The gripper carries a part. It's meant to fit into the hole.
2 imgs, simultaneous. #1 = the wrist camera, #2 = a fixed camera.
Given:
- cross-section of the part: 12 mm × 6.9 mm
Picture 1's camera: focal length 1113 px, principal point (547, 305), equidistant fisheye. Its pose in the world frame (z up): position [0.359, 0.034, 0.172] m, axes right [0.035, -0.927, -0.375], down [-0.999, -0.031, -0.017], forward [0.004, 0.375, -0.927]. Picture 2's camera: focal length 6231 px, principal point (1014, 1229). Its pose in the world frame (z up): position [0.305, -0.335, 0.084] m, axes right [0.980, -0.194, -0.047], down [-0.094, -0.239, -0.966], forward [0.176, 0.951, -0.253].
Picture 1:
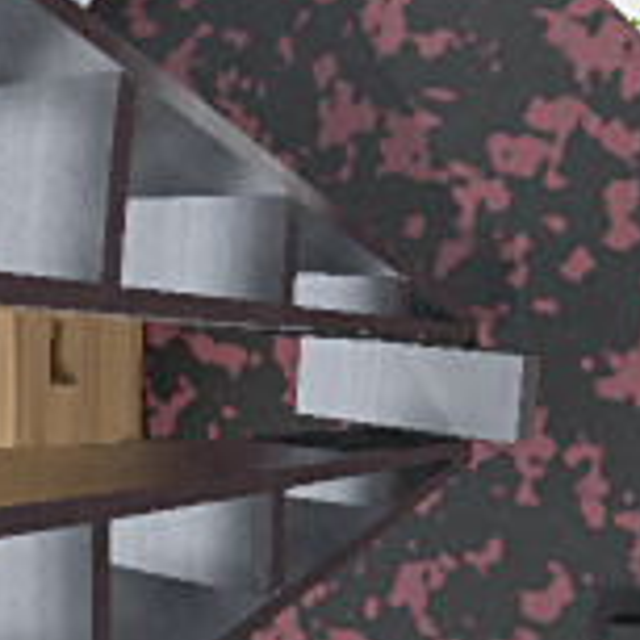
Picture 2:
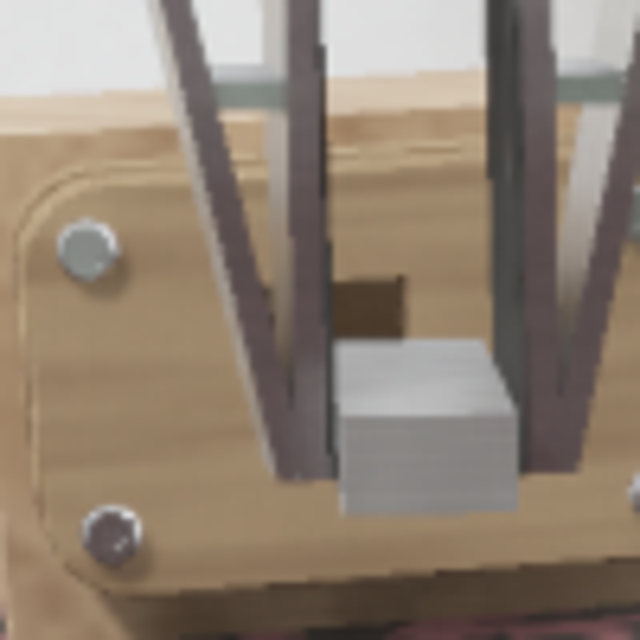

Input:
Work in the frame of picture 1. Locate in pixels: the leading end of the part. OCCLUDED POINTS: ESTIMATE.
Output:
(310, 373)
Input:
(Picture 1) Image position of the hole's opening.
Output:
(64, 352)
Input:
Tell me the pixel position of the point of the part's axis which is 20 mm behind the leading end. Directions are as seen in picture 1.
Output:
(426, 387)
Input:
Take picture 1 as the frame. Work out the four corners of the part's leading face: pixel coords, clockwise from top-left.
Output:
(302, 333), (325, 334), (319, 411), (295, 412)
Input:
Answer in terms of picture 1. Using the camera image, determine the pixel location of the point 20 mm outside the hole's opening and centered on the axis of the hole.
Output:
(142, 359)
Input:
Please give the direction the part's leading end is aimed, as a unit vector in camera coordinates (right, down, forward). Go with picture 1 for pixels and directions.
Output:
[-0.94, -0.08, 0.34]
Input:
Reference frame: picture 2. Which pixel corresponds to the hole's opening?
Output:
(335, 324)
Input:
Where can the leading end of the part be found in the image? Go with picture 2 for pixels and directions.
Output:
(402, 387)
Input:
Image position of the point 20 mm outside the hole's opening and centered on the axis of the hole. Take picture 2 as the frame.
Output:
(357, 349)
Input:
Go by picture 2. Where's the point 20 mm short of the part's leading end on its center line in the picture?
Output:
(417, 428)
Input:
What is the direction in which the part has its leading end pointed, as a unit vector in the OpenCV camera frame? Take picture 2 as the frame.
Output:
[-0.15, -0.28, 0.95]
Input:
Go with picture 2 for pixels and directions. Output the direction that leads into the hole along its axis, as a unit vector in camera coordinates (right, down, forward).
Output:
[-0.19, -0.24, 0.95]
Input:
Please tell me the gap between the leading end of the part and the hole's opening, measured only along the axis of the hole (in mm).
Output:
57
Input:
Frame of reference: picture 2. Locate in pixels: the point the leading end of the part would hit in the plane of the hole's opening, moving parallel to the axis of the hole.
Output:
(334, 311)
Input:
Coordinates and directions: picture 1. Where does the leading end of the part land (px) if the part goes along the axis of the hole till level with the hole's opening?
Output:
(60, 352)
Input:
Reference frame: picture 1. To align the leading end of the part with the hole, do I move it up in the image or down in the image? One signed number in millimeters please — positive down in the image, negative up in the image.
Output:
0
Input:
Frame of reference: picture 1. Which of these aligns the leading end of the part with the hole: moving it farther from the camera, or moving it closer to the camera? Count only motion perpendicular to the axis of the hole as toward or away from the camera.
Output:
farther
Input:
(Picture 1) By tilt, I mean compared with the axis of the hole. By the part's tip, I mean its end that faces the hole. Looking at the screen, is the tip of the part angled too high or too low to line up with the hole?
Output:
Too high
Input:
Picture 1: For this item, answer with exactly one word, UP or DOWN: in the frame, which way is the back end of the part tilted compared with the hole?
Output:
DOWN
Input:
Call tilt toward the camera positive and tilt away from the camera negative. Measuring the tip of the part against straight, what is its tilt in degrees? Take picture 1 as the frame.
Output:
+2°
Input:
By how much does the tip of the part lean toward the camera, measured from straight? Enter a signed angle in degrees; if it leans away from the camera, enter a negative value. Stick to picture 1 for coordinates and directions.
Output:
2°
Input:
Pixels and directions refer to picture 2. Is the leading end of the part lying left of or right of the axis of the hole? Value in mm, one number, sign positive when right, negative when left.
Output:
0
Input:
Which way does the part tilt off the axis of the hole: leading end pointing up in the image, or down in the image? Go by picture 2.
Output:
up
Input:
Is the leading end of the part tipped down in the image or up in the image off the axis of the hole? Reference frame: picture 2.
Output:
up
